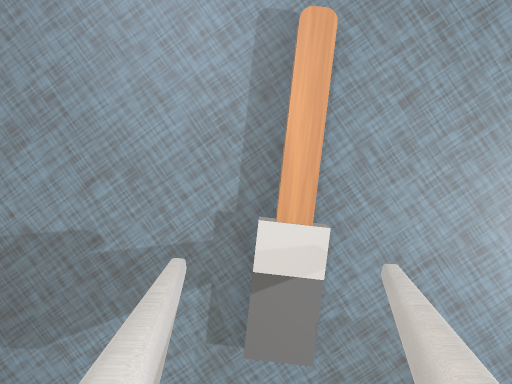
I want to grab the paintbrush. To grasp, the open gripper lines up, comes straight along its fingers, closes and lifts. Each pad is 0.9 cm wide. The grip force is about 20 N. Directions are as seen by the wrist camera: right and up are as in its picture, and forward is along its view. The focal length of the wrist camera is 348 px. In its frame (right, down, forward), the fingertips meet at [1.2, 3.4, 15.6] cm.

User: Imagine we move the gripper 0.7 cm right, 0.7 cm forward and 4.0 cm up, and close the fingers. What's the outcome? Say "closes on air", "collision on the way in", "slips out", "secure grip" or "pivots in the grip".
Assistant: closes on air

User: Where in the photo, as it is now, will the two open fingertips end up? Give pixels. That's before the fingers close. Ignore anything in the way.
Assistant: [204, 176] and [392, 180]

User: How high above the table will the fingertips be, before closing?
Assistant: 1.8 cm

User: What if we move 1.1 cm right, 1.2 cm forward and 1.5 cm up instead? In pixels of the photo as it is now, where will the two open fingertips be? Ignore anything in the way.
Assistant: [213, 228] and [395, 233]

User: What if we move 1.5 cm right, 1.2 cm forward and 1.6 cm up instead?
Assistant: [222, 225] and [405, 230]

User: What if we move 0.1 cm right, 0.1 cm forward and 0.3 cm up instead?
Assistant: [187, 256] and [382, 261]

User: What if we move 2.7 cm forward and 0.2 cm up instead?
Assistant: [197, 249] and [363, 254]

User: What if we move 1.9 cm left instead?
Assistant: [143, 264] and [338, 269]
